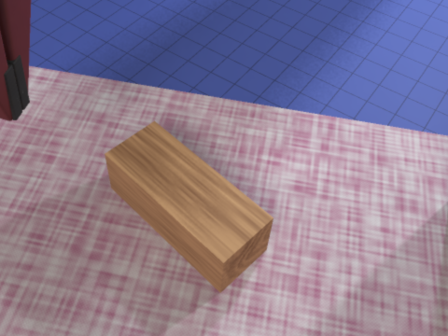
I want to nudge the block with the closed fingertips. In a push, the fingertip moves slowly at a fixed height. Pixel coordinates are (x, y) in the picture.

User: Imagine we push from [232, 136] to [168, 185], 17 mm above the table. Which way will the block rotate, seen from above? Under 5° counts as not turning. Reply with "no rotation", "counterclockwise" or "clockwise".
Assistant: counterclockwise
